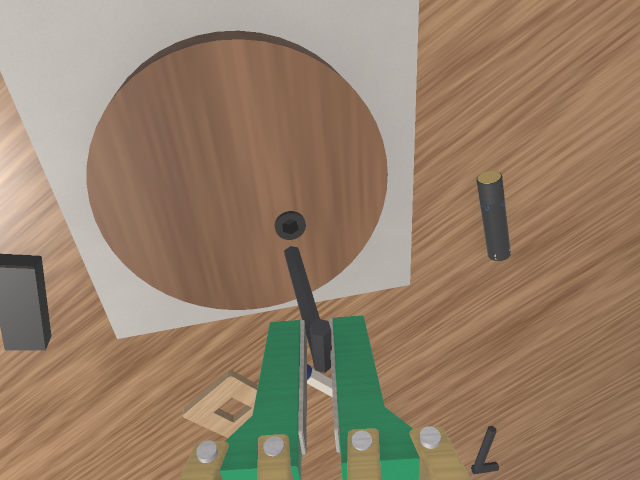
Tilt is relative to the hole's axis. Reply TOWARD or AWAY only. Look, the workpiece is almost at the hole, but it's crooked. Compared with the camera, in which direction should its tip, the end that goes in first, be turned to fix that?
AWAY
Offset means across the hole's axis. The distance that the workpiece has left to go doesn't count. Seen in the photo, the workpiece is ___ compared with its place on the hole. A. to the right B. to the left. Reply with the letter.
B
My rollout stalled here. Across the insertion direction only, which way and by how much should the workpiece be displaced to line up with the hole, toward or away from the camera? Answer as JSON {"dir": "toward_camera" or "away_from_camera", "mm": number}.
{"dir": "toward_camera", "mm": 4.3}
